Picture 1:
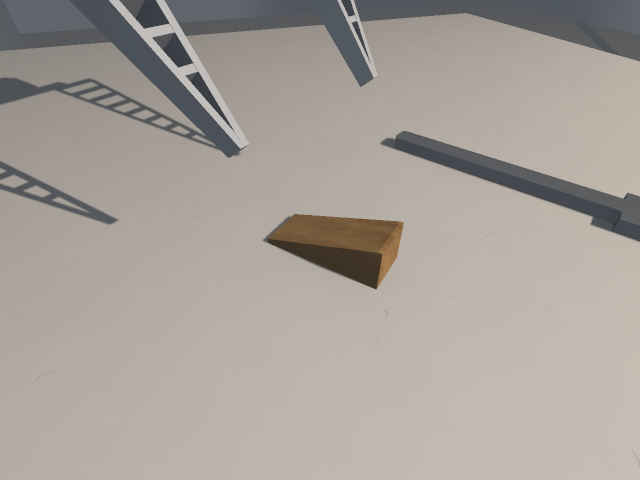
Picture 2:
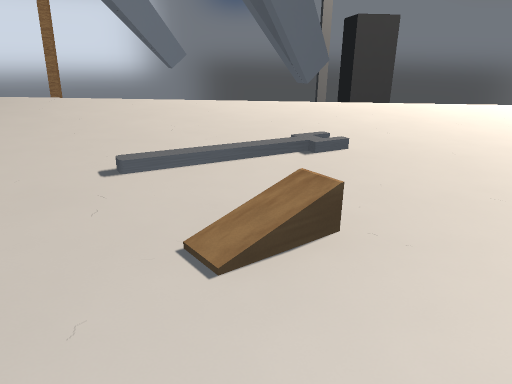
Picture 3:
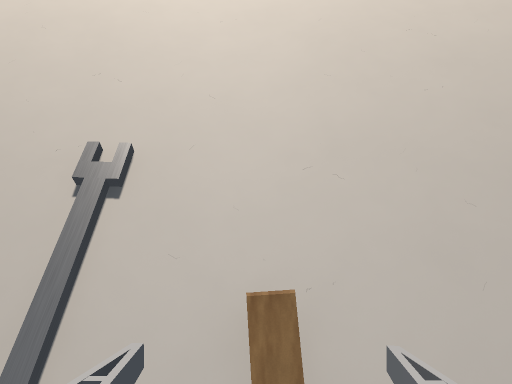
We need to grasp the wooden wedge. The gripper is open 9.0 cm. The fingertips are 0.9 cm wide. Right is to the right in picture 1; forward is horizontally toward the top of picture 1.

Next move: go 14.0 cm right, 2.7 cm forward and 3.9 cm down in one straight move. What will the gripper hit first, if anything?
Nothing
